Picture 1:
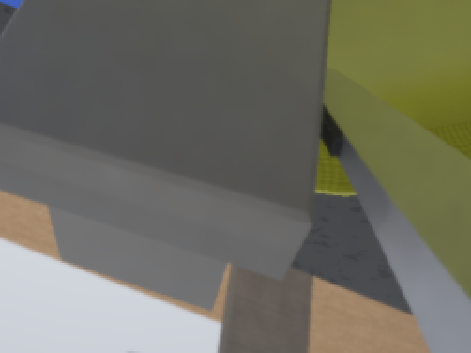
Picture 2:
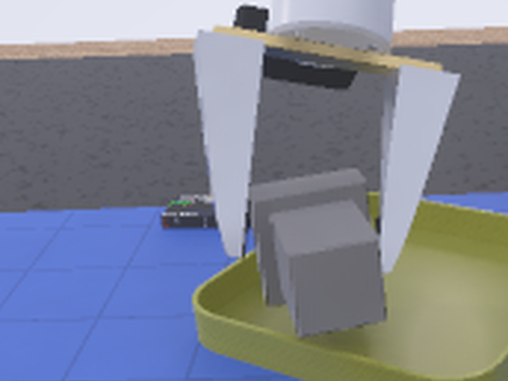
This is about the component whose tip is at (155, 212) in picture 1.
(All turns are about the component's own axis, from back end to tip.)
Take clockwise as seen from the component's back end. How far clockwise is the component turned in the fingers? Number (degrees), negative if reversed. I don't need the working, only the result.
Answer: 18
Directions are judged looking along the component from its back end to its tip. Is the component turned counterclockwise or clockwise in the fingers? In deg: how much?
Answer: clockwise, 18°
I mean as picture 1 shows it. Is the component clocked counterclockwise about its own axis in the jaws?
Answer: no
